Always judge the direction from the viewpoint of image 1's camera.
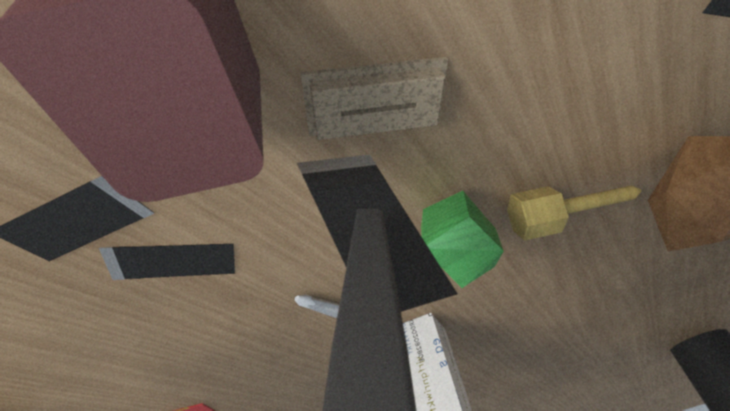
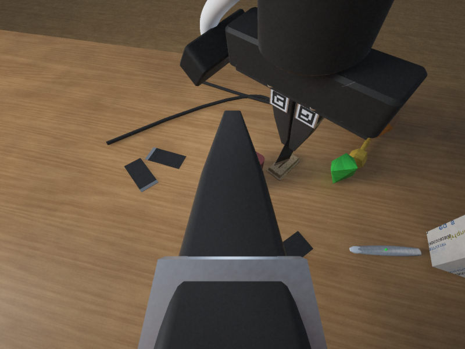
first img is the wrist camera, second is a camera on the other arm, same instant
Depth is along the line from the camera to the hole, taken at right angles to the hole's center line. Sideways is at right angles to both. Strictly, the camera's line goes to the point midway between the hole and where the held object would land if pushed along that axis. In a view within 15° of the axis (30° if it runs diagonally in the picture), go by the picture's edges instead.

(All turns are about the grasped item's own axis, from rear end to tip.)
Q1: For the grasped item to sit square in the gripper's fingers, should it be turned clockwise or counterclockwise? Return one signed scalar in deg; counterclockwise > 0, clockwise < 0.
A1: 14
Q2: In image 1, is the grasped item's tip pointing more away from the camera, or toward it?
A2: Away
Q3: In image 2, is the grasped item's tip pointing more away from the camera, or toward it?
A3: Away
